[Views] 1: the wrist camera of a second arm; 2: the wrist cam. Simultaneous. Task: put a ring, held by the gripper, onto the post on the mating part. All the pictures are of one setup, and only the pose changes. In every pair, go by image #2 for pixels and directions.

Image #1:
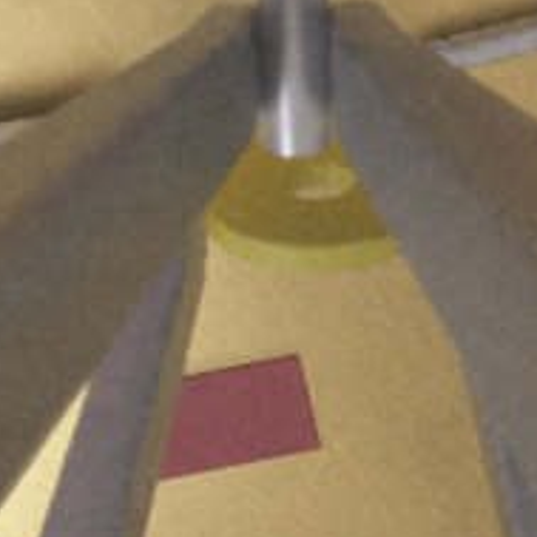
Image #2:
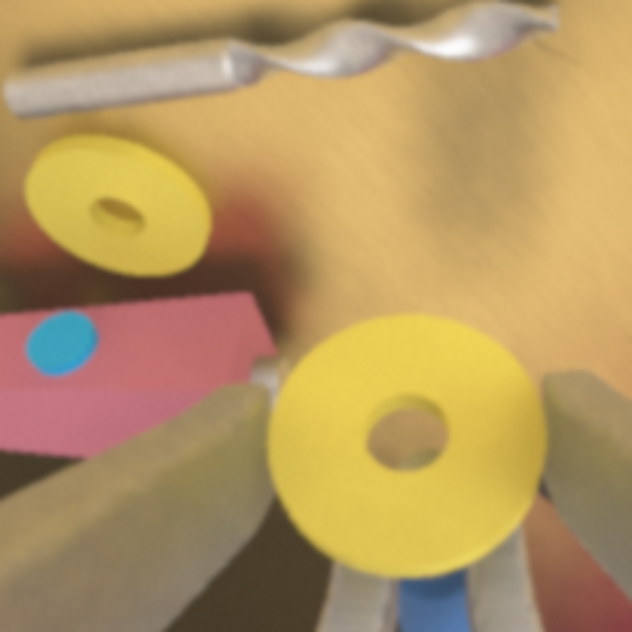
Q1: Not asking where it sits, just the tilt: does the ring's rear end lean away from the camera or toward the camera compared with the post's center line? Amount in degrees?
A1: 0°
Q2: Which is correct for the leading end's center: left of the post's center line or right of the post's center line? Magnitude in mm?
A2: left, 2.6 mm

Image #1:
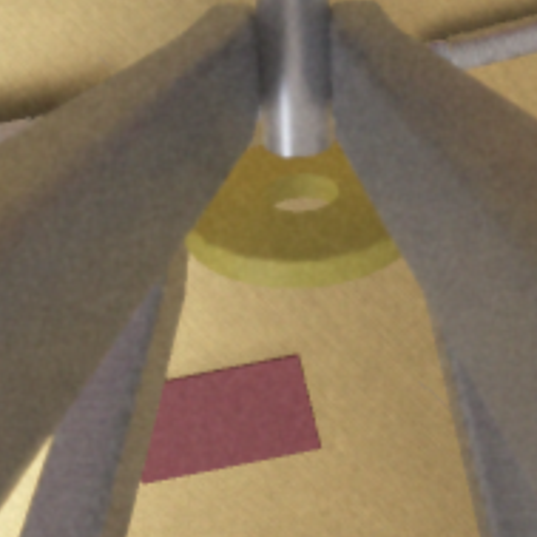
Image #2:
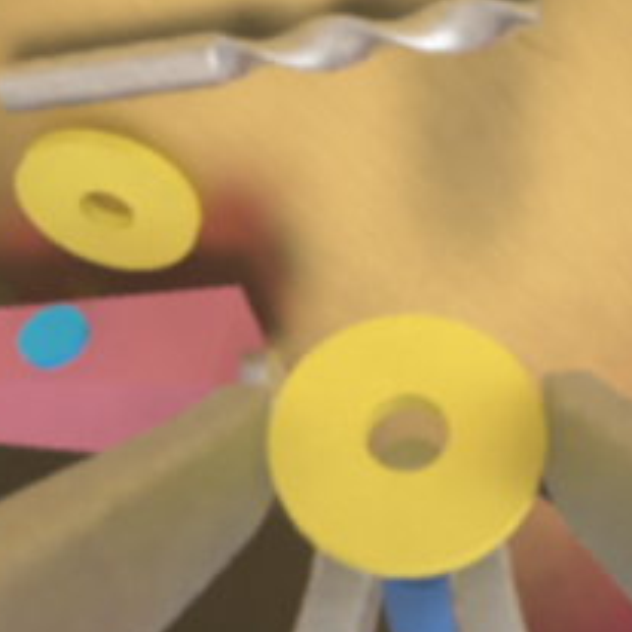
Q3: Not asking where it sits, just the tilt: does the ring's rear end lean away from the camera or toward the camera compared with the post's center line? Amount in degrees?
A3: 0°
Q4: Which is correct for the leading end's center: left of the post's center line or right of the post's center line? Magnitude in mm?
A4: 0.0 mm

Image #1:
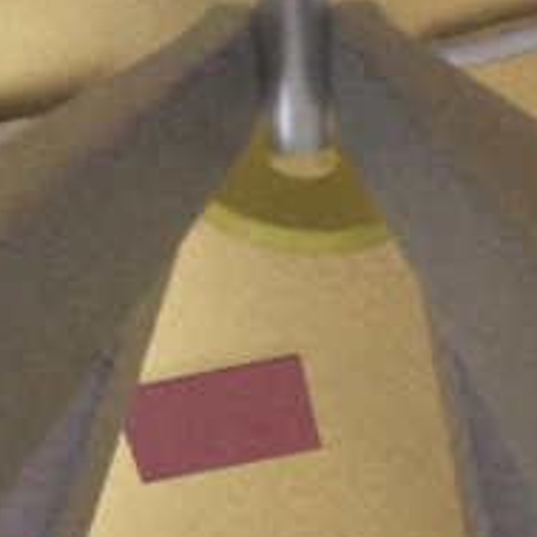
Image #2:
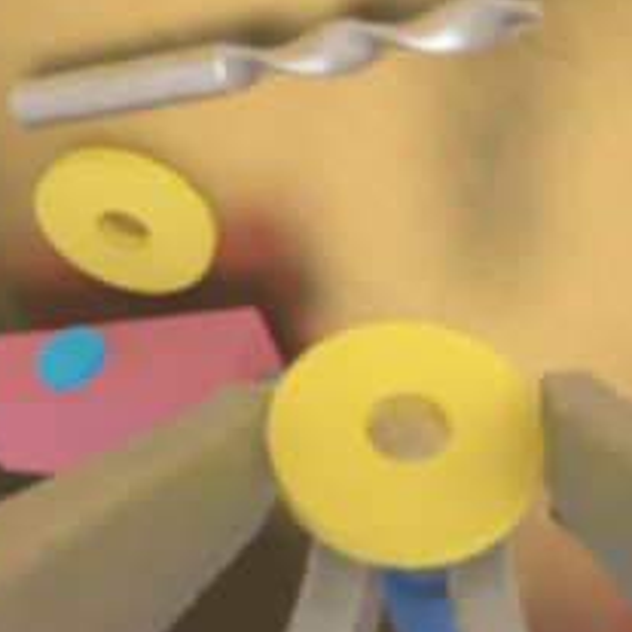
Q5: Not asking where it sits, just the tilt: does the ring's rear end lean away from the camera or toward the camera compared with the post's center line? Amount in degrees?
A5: away, 3°
